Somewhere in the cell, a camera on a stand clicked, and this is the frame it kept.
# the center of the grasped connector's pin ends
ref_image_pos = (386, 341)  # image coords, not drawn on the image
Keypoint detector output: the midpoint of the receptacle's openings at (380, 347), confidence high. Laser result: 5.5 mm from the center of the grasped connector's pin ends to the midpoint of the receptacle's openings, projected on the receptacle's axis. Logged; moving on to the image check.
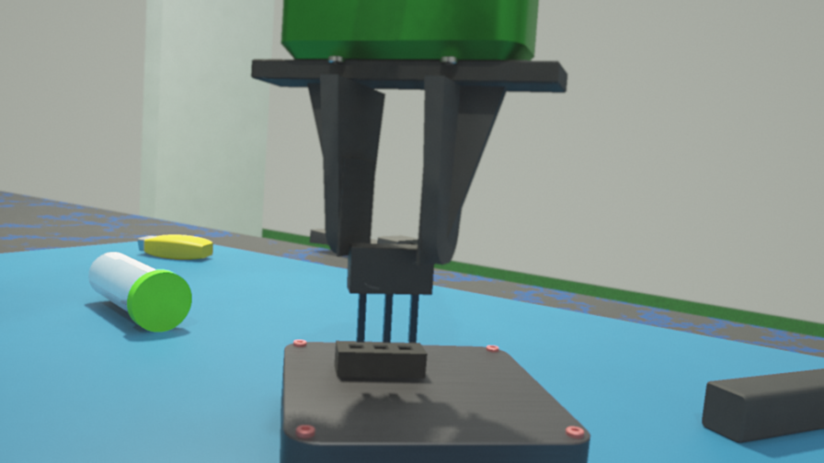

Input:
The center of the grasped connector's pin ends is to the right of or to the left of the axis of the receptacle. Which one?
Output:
right
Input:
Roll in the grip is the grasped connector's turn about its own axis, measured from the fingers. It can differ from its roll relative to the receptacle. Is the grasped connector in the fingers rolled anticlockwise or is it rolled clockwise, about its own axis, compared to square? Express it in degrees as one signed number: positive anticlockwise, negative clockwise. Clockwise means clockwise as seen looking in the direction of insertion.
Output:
30
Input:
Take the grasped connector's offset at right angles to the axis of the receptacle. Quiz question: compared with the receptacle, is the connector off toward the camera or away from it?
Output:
Toward it
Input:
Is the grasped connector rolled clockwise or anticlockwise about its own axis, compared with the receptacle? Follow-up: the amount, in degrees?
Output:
anticlockwise, 1°
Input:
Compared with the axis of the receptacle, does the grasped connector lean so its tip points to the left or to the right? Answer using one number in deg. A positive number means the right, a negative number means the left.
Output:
1
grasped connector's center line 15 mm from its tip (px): (388, 293)
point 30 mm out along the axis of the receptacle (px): (387, 255)
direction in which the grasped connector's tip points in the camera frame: [-0.06, 0.99, 0.11]
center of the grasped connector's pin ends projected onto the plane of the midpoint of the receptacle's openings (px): (385, 359)
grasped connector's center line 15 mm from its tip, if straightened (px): (390, 293)
